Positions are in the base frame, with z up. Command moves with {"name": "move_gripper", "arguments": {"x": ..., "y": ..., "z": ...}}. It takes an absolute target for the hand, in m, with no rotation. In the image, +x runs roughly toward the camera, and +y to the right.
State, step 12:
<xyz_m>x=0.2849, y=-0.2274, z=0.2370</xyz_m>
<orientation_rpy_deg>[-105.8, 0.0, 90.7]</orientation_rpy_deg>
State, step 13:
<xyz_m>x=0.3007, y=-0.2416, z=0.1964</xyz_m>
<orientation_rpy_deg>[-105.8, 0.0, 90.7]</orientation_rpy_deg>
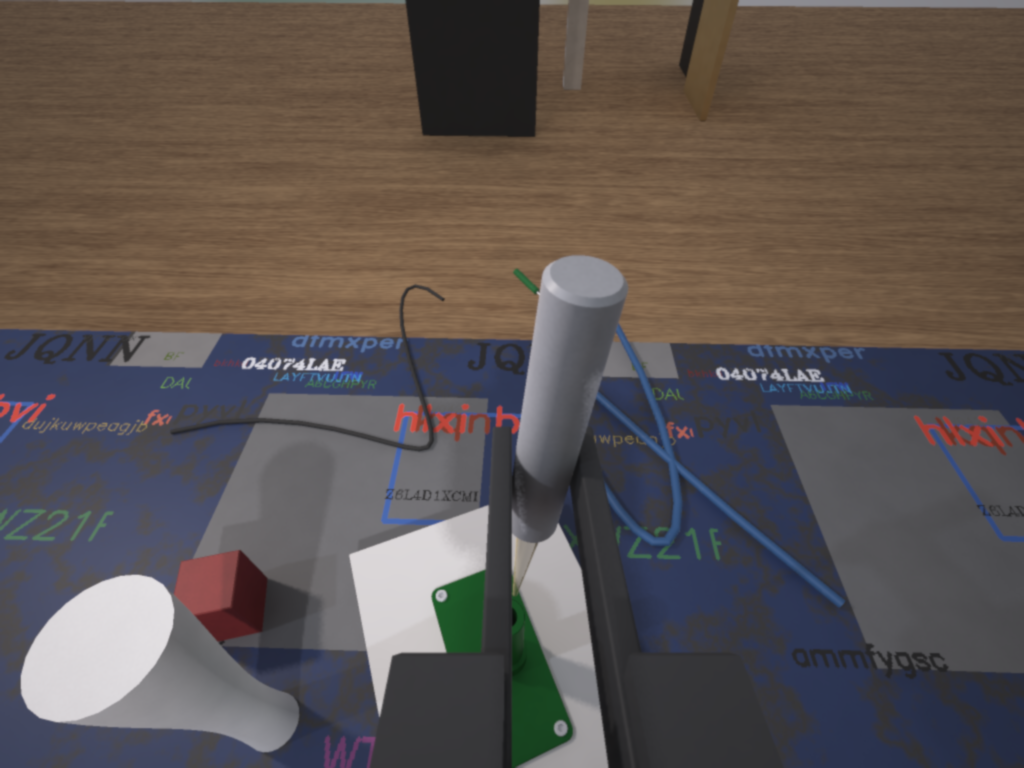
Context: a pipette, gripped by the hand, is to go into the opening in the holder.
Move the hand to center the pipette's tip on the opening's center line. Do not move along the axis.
{"name": "move_gripper", "arguments": {"x": 0.2932, "y": -0.2448, "z": 0.1964}}
